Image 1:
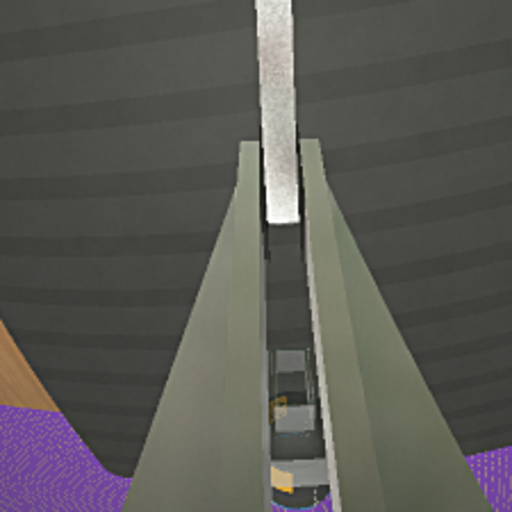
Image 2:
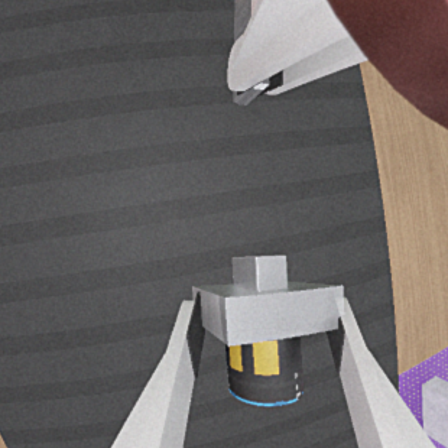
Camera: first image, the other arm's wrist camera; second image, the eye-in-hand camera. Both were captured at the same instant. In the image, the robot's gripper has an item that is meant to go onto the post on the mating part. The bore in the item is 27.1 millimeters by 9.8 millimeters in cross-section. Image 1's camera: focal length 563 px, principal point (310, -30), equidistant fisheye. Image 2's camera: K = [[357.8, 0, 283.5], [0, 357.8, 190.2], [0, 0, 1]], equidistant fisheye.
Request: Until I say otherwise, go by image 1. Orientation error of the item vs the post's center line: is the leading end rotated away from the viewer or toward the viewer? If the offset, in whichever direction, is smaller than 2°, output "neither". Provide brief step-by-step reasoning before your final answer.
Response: Leading end at (292, 375)
50 mm back along its center line: (295, 460)
If it were straight, that would be at (297, 451)
The difference has a component of 8.7 px toward the viewer
At about 1.97 px/mm, that's 8.7 / 1.97 = 4.4 mm
Its rear end leans asin(4.4 / 50) = 5° that way, so its leading end points away from the viewer
=> away
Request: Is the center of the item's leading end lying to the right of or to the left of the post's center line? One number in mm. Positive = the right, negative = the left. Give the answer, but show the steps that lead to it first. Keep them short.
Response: Leading end at (292, 375), post at (282, 203)
Gap along the axis ≈ 69.2 mm
Pushed straight on, it lands at (282, 209)
Its miss has a component of 0.7 px to the left
Scale that way ≈ 3.68 px/mm
Offset = 0.7 / 3.68 = 0.2 mm
=> -0.2
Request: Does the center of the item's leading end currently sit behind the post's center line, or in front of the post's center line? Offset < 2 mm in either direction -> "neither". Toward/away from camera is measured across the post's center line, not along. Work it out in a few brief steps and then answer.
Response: Image 1: leading end at (292, 375), post at (282, 203)
Image 2: leading end at (257, 256), post at (250, 97)
Let g be the gap along the axis, d the offset away from image 1's camera, and s the offset to the right in image 1
s ≈ -0.2 mm
In image 1 it looks 60.6 mm out along the axis: 0.85 g - 0.52 d = 60.6
In image 2 it looks 63.8 mm out along the axis: 0.94 g + 0.33 d + 0.12 s = 63.8
Solving: g = 69.1 mm, d = -3.5 mm
=> in front
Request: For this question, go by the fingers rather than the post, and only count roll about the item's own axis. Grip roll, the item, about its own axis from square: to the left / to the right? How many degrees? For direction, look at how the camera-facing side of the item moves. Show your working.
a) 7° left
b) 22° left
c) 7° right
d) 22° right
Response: Across its leading end, its midline runs from (272, 376) to (311, 374)
Square in the fingers, that would run from (273, 371) to (310, 379)
So it's rolled about 22° to the right
=> d
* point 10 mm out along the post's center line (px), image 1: (284, 232)
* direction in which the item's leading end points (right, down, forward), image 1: [-0.01, -1.00, -0.05]
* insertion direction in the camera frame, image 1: [-0.02, -0.99, -0.14]
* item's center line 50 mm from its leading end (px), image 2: (264, 372)
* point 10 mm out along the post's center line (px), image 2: (250, 118)
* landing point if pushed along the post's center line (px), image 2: (252, 94)
